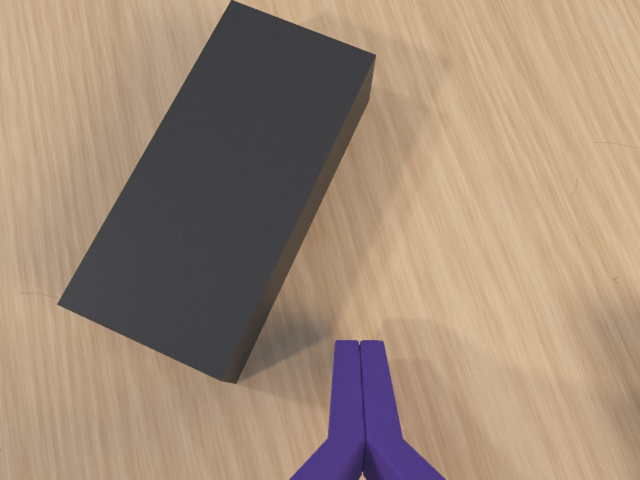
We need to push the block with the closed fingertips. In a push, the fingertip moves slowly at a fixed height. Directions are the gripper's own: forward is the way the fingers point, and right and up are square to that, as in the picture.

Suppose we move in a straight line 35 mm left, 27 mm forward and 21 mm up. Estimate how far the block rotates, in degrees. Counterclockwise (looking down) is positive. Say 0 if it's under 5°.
-15

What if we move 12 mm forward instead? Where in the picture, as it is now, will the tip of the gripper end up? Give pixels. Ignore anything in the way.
(356, 329)
